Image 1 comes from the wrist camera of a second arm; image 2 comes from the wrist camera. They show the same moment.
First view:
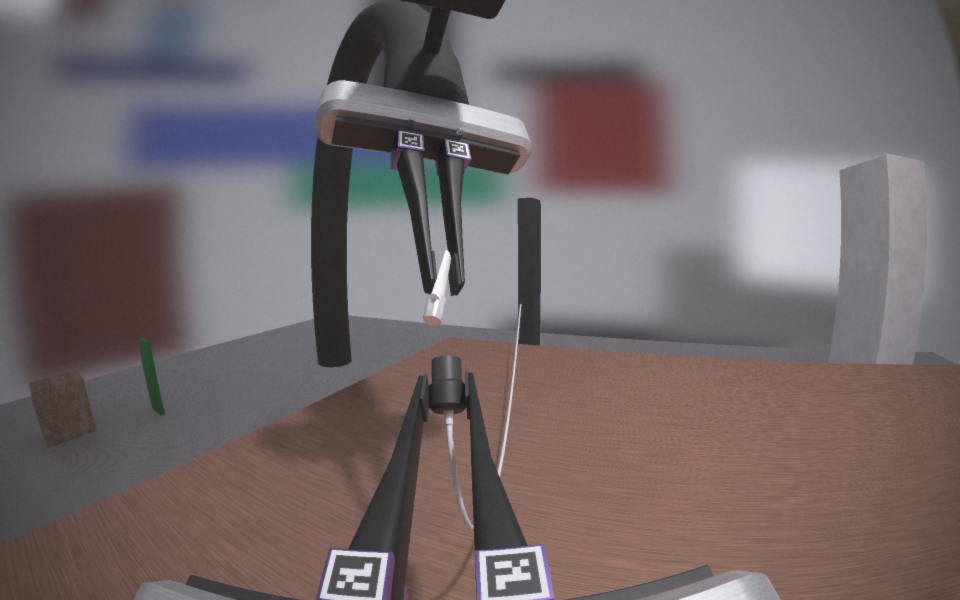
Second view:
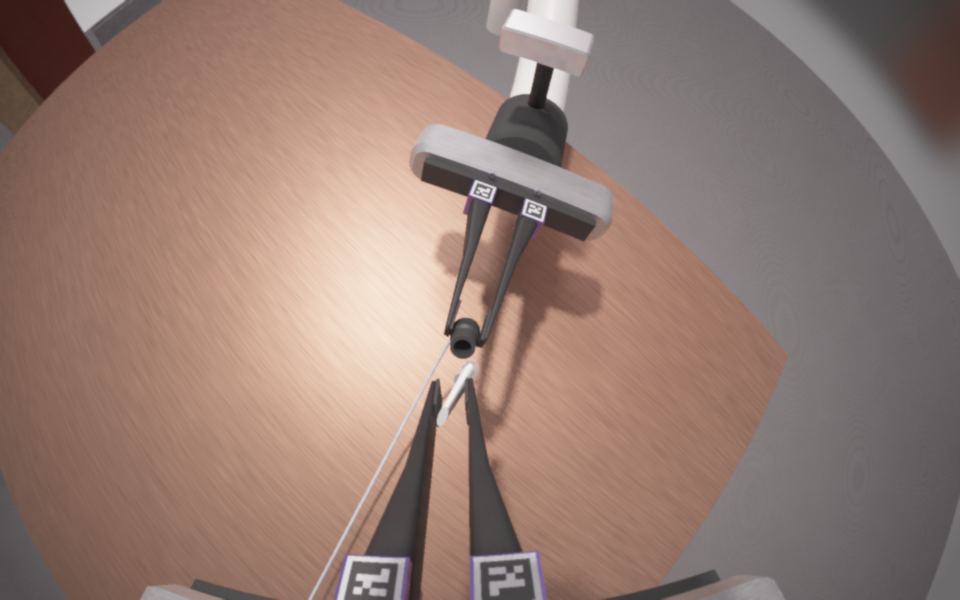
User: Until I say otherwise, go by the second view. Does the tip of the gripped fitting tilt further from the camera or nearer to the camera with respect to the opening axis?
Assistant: nearer
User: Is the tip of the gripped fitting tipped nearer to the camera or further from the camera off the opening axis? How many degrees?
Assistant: nearer, 3°
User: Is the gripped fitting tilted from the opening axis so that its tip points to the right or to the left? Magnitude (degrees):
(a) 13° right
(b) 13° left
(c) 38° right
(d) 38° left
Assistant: a
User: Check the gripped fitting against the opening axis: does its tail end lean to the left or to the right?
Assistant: left
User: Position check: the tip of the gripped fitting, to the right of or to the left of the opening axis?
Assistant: right
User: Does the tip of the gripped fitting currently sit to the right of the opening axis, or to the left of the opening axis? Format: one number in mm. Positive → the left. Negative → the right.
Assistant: -6
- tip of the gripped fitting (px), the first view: (432, 320)
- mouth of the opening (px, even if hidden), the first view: (446, 360)
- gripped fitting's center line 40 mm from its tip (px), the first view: (447, 258)
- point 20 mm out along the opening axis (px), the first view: (445, 322)
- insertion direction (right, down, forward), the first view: [0.07, 0.86, -0.50]
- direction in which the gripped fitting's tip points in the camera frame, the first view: [-0.14, 0.81, -0.57]
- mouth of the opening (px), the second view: (462, 347)
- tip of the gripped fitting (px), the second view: (471, 368)
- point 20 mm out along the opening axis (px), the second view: (458, 366)
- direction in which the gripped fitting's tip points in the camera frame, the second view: [0.28, -0.34, 0.90]
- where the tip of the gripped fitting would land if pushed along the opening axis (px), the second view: (474, 349)
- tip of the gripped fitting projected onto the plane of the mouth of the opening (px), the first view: (432, 360)
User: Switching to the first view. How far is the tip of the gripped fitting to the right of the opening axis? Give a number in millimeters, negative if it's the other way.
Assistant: -6
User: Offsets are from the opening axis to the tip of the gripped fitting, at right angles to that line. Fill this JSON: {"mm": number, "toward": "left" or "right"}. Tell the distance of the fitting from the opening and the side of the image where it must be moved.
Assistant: {"mm": 6, "toward": "right"}
